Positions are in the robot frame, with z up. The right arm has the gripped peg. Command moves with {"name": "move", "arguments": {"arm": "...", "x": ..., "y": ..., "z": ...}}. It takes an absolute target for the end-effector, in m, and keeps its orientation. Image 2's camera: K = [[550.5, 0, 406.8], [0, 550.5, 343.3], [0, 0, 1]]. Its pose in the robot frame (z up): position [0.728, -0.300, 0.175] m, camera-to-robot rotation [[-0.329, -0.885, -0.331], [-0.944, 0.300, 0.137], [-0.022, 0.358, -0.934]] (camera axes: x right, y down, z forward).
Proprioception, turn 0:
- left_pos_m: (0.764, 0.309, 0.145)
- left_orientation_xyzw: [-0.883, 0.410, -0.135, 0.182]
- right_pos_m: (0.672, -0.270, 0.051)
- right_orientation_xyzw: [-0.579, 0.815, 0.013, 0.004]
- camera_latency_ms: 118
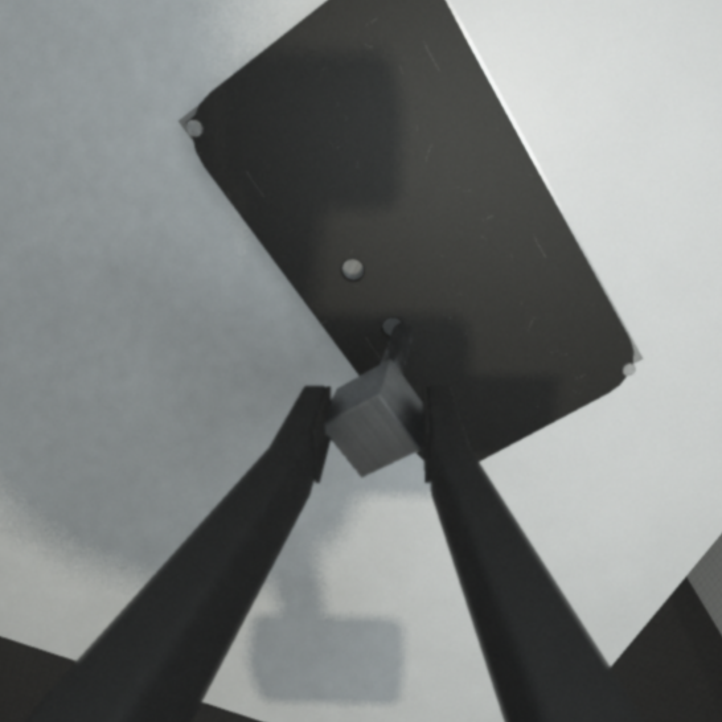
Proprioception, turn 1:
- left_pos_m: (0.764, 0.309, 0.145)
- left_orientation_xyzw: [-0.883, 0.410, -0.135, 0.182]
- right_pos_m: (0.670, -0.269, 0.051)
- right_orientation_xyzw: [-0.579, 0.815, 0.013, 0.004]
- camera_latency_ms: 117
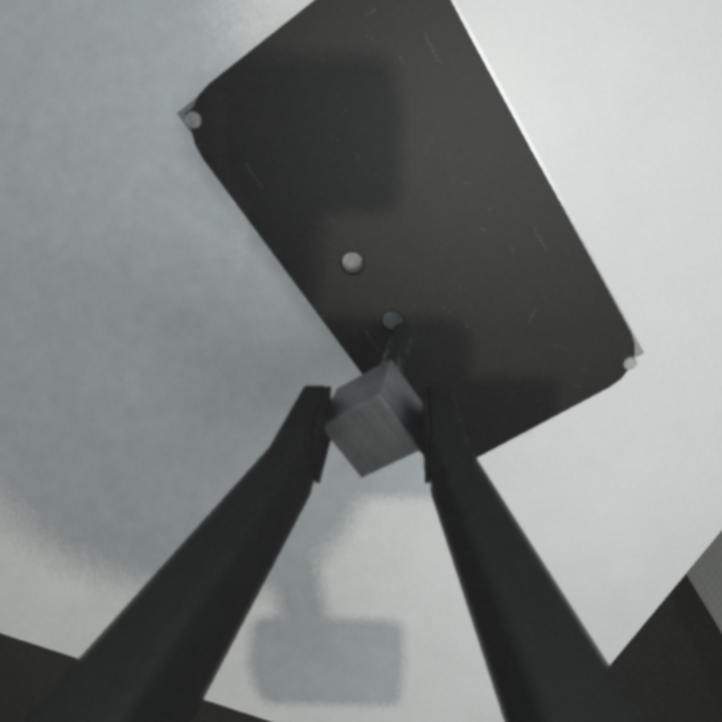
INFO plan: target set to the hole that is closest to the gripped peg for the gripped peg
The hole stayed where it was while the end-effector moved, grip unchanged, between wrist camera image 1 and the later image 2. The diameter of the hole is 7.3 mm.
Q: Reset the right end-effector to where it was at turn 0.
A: {"name": "move", "arguments": {"arm": "right", "x": 0.672, "y": -0.270, "z": 0.051}}
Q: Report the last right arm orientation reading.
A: [-0.579, 0.815, 0.013, 0.004]
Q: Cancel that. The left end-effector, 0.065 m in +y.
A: {"name": "move", "arguments": {"arm": "left", "x": 0.764, "y": 0.374, "z": 0.145}}
